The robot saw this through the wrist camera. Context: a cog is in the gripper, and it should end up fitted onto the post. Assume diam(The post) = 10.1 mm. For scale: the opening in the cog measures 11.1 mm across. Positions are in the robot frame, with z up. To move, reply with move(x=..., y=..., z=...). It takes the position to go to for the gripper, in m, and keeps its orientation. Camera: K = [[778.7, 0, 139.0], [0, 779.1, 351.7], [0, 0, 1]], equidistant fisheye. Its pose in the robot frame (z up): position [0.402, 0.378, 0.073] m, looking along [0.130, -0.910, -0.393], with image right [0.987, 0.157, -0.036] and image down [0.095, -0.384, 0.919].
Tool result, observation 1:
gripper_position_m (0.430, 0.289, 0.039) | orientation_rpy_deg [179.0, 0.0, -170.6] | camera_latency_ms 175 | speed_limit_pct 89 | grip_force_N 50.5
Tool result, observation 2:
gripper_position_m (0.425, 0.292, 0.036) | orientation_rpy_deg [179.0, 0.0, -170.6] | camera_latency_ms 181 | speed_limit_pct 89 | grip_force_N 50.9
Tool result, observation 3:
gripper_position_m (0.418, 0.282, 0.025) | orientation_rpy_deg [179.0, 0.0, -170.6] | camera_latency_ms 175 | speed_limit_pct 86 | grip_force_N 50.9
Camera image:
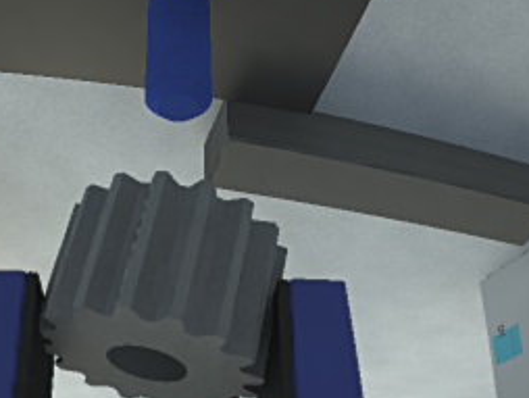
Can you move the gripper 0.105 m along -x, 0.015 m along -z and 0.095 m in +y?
move(x=0.313, y=0.377, z=0.010)
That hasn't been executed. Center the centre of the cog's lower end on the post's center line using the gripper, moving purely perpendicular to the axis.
move(x=0.416, y=0.291, z=0.025)
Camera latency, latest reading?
175 ms
